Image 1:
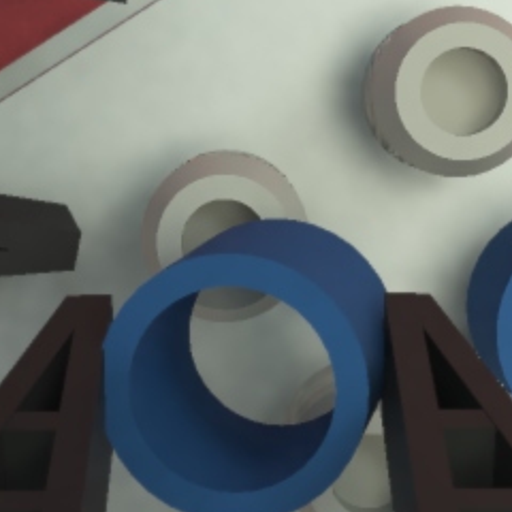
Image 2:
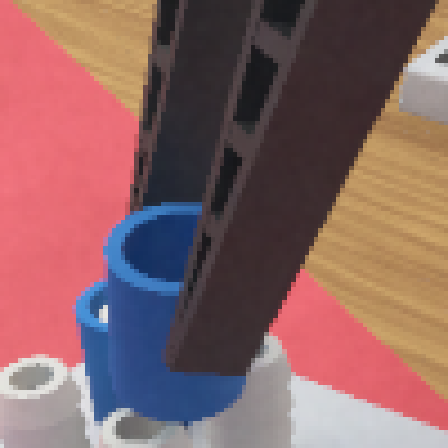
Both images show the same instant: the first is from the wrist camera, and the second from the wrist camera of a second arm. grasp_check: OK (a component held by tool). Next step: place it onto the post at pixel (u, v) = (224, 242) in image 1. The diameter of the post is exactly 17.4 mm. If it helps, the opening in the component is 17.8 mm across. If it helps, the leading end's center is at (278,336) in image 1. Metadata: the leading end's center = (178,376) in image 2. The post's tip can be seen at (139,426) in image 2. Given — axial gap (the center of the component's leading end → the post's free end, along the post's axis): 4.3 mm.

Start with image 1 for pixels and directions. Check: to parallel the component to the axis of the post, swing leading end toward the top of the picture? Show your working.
Leading end at (278,336)
20 mm back along its center line: (244,375)
If it were straight, that would be at (282,363)
The difference has a component of 12.3 px toward the bottom of the picture
At about 11.3 px/mm, that's 12.3 / 11.3 = 1.1 mm
Its back end leans asin(1.1 / 20) = 3° that way, so its leading end points toward the top of the picture
Final answer: No

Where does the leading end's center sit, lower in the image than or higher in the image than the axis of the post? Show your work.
Leading end at (278,336), post at (224,242)
Gap along the axis ≈ 4.3 mm
Pushed straight on, it lands at (277,331)
Its miss has a component of 88.7 px toward the bottom of the picture
Scale that way ≈ 9.96 px/mm
Offset = 88.7 / 9.96 = 8.9 mm
Final answer: Lower
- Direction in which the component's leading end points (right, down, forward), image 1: [0.18, -0.16, 0.97]
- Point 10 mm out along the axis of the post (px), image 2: (132,377)
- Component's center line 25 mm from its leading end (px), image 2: (179,255)
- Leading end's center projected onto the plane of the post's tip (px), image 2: (180,397)

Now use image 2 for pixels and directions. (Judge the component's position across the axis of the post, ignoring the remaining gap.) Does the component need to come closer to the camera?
Yes.

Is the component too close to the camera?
No.
